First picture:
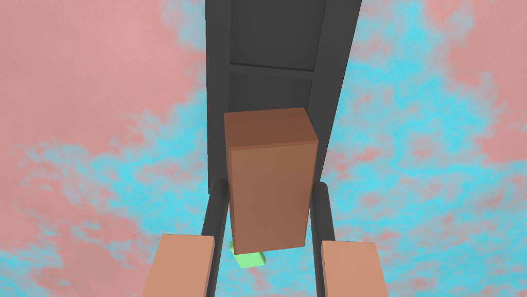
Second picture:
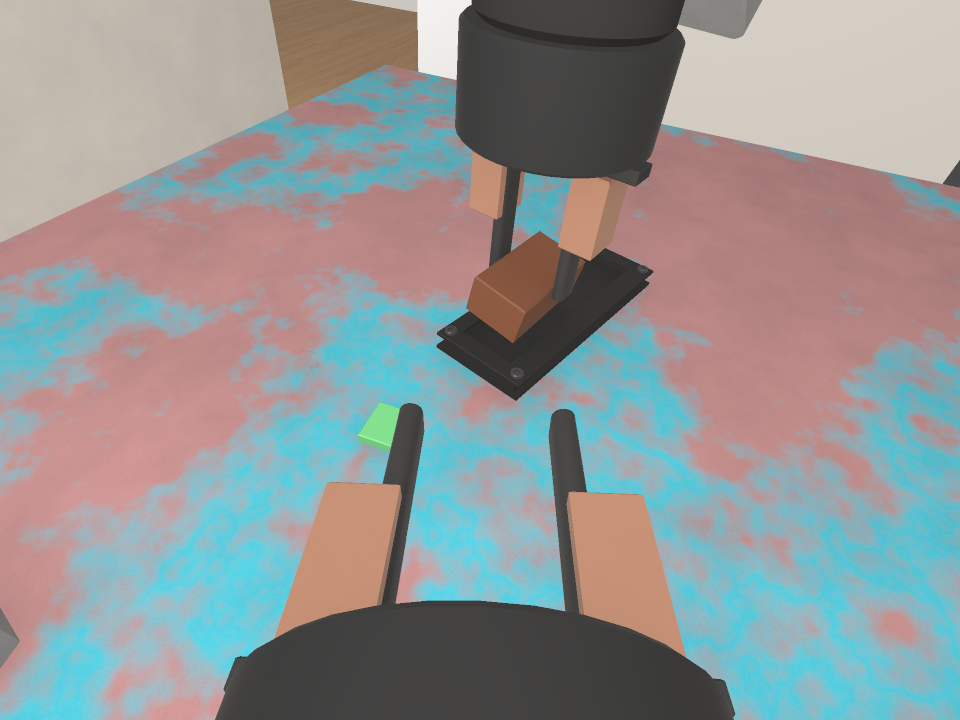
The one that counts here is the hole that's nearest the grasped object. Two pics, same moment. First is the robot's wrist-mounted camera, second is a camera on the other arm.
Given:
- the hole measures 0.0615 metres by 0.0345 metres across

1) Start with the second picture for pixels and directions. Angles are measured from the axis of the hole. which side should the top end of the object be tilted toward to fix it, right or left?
left

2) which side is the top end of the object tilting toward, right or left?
right

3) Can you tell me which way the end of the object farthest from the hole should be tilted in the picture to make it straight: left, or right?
Left

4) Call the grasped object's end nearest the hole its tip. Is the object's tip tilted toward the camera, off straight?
No.

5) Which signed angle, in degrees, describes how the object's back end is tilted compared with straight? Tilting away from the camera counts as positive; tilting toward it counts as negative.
-6°

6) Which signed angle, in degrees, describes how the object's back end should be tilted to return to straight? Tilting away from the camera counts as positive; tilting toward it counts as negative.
+6°

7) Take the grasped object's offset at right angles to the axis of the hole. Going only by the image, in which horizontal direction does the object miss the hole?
Leftward

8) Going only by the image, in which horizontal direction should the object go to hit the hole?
Rightward

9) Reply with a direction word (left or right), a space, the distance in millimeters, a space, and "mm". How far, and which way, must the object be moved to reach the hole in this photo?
right 2.0 mm

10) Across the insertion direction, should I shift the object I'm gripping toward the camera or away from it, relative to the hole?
I should shift it away from the camera.

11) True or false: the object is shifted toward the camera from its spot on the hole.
True

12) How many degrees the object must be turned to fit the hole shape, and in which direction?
4° clockwise

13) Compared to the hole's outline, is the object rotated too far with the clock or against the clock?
against

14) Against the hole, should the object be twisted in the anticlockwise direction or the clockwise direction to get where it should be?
clockwise
